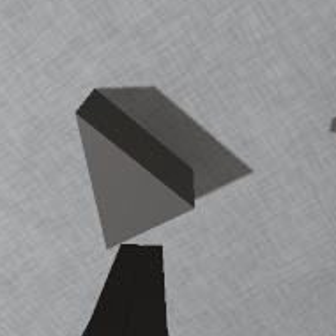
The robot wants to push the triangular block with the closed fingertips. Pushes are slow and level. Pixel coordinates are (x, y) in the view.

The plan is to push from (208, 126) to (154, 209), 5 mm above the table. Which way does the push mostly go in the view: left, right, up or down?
down

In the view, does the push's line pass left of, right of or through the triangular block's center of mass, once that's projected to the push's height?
Right of it

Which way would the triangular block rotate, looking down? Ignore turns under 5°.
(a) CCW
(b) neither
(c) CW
c
